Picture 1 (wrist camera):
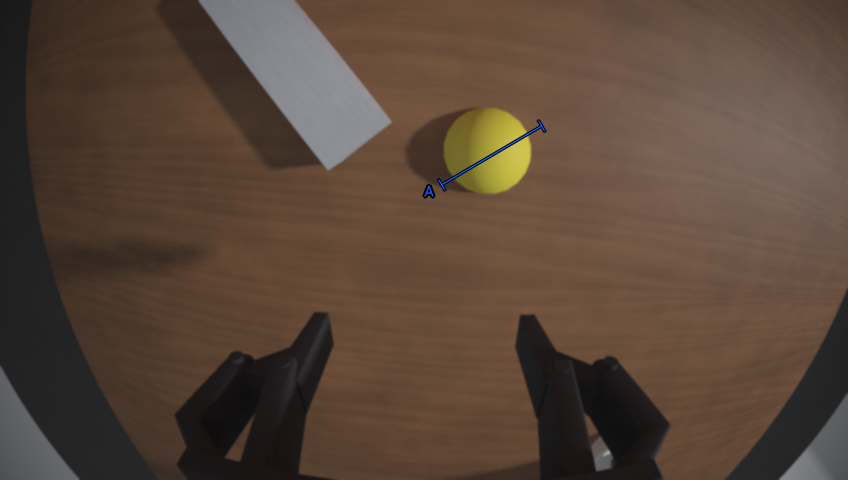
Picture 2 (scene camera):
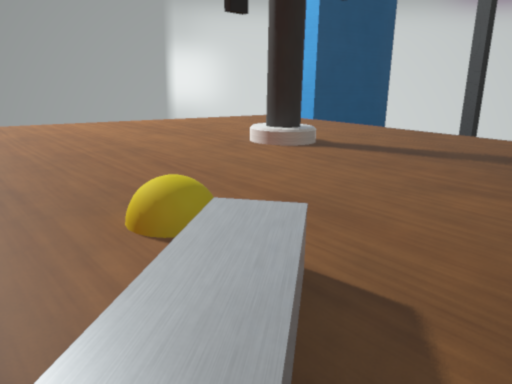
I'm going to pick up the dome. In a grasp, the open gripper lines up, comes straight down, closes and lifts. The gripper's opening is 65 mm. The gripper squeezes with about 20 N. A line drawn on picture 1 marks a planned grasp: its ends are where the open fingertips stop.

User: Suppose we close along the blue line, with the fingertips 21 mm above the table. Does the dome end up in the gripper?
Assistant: No

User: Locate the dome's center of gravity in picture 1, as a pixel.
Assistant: [489, 152]
